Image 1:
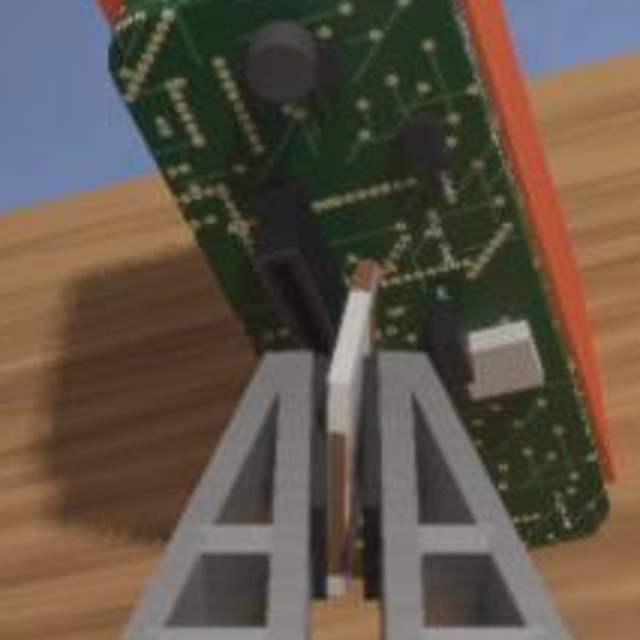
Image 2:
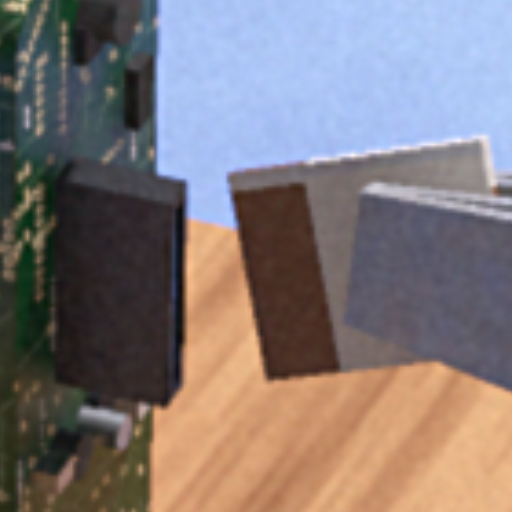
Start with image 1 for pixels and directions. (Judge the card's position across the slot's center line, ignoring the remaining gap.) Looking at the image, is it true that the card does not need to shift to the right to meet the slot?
Yes

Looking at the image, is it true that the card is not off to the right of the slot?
No

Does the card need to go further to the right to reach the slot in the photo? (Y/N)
N

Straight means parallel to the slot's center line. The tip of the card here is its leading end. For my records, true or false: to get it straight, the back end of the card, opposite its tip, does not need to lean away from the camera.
False

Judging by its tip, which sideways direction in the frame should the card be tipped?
Left

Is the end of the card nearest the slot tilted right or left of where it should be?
right

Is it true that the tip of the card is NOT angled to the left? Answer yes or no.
yes

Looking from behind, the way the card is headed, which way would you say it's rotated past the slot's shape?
Clockwise.

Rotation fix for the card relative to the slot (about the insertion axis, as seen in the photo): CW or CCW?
CCW

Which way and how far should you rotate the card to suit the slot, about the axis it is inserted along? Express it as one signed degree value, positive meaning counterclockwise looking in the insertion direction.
+18°

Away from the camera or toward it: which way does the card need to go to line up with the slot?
away

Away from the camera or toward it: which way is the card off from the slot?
toward

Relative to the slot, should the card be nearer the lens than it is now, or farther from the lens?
Farther
